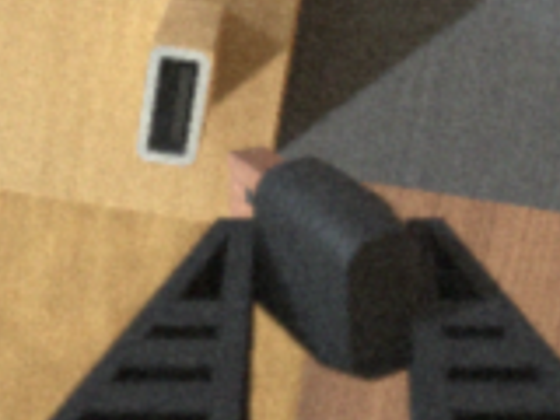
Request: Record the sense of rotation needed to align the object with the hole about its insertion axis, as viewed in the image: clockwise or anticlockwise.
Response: clockwise
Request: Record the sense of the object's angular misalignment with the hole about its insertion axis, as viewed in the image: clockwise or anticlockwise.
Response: anticlockwise
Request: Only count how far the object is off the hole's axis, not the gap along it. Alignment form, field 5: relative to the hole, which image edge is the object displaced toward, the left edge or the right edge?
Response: Right edge
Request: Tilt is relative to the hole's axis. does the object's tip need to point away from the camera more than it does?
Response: no
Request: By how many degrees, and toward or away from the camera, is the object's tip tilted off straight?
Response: 14 degrees, away from the camera.
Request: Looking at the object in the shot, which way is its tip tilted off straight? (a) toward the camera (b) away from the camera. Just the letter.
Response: b
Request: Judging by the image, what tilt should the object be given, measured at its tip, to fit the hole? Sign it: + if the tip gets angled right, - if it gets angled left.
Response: 26°
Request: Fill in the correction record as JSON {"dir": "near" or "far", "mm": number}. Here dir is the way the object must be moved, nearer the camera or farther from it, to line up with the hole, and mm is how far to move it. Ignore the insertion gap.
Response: {"dir": "near", "mm": 5.3}
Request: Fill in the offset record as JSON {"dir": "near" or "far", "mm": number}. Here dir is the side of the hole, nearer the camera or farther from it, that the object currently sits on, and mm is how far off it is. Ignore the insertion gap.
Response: {"dir": "far", "mm": 5.3}
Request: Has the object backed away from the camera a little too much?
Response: Yes
